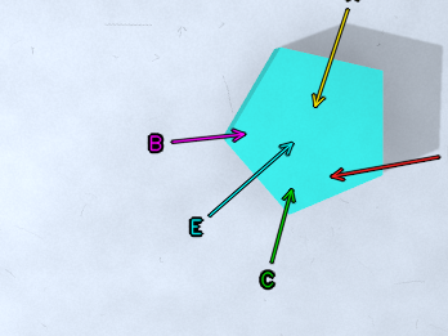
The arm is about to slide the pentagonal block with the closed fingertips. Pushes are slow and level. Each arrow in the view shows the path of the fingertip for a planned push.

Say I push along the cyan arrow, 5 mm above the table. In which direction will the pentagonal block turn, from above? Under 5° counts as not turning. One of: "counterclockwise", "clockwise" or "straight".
straight
